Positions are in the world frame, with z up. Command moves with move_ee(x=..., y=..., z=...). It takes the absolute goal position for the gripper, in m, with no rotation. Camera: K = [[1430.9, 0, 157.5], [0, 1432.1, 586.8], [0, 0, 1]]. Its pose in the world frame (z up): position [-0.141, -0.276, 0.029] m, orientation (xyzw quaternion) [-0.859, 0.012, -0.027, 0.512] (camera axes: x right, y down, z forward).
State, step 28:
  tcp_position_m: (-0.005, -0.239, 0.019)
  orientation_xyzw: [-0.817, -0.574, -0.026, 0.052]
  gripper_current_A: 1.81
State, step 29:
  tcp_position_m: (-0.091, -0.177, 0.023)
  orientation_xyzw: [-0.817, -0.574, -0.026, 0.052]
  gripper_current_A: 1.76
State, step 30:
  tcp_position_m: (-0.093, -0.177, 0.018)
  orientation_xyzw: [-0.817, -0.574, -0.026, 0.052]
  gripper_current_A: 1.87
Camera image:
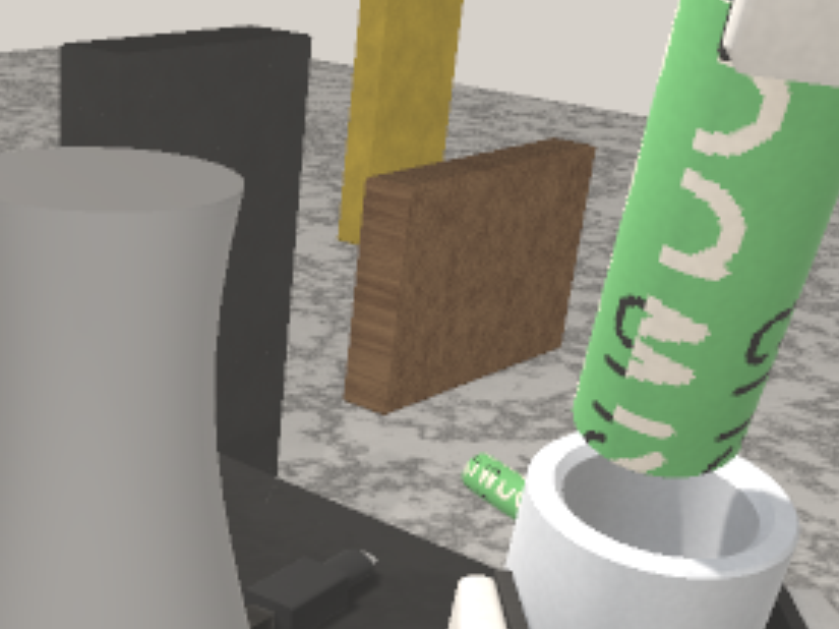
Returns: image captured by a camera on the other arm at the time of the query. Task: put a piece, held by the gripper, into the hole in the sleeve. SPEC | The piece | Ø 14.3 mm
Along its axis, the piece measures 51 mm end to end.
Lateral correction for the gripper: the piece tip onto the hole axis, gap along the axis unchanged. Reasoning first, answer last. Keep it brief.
Now at (-0.093, -0.177, 0.018)
Move by (0.002, -0.001, 0.000)
x: -0.093 + 0.002 = -0.091
y: -0.177 - 0.001 = -0.178
z: 0.018 + 0.000 = 0.018
So: move_ee(x=-0.091, y=-0.178, z=0.018)
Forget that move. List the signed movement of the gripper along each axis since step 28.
(-0.088, 0.062, -0.001)
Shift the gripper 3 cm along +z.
move_ee(x=-0.093, y=-0.177, z=0.048)
